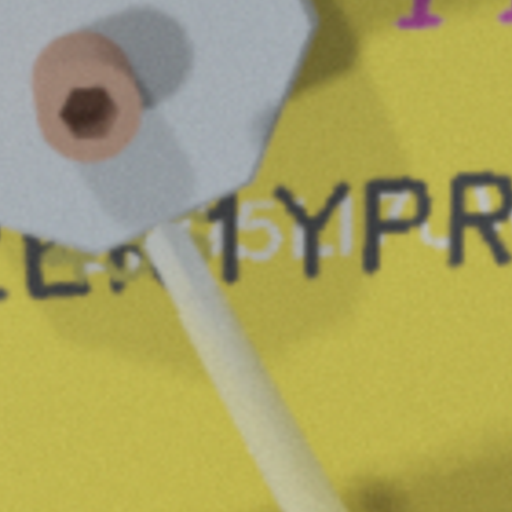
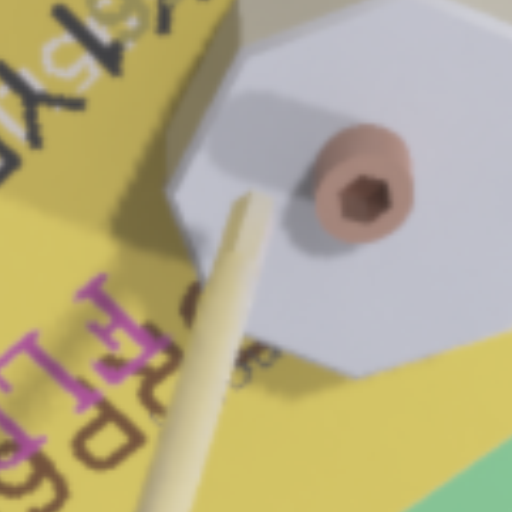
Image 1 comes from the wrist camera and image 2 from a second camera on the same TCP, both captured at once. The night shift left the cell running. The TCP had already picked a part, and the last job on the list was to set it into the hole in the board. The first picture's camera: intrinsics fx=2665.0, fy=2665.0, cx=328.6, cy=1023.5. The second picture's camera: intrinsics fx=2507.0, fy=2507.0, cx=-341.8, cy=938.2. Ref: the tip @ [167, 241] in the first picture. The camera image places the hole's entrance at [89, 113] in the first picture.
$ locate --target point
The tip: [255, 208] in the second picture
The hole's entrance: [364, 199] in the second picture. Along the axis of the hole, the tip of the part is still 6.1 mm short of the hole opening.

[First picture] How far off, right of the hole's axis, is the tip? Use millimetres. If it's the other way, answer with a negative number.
3.7
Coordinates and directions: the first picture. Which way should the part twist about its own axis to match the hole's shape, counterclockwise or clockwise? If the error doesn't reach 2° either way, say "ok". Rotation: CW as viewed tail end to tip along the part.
counterclockwise
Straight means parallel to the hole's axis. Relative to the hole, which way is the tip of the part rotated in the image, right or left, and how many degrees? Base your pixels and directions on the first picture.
Left, 9 degrees
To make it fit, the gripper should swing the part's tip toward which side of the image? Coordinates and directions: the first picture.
Right
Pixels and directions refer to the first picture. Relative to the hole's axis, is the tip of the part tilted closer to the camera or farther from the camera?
closer
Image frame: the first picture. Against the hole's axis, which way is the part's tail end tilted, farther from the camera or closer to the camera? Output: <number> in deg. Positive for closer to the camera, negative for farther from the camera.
-6
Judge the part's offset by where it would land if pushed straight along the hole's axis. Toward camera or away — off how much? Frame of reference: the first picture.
9.1 mm away from the camera.
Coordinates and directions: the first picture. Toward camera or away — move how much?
9.1 mm toward the camera.
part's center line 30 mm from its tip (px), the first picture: [283, 453]
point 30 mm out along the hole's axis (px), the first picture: [129, 296]
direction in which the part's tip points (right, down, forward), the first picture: [-0.32, -0.70, 0.63]
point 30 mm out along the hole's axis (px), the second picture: [381, 382]
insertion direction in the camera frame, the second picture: [0.16, -0.69, 0.71]
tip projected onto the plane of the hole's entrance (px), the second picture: [254, 175]
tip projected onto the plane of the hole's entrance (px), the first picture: [158, 206]
